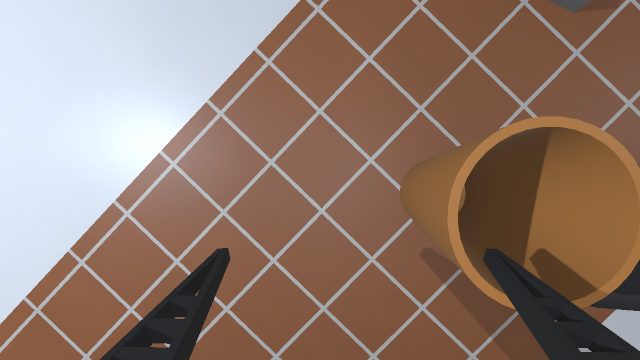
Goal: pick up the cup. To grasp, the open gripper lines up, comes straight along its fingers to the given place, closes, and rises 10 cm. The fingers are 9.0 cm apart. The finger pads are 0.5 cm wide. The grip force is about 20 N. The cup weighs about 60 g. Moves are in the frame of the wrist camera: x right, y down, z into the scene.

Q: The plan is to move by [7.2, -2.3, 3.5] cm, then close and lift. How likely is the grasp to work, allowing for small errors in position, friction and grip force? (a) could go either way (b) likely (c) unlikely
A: b

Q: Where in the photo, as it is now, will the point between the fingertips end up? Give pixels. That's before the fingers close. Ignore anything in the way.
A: [496, 186]

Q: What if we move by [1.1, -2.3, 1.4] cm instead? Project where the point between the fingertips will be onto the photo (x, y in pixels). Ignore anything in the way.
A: [378, 188]

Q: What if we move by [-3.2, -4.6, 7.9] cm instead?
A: [289, 148]
